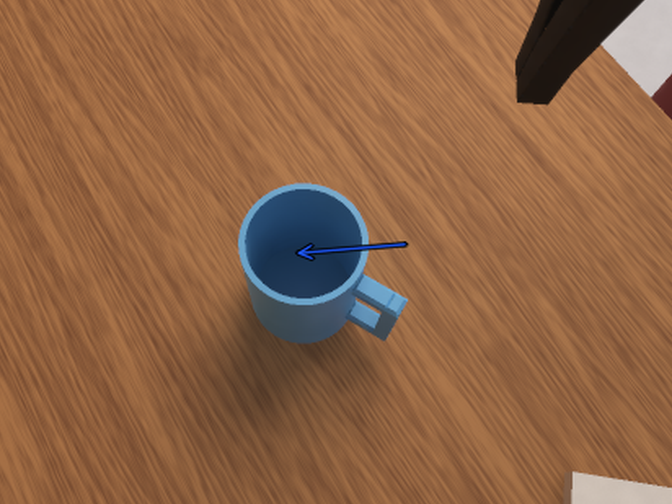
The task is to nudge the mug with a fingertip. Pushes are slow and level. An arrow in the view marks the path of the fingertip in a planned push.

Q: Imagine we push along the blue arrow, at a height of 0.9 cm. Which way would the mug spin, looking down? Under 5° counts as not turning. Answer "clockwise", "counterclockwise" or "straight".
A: counterclockwise
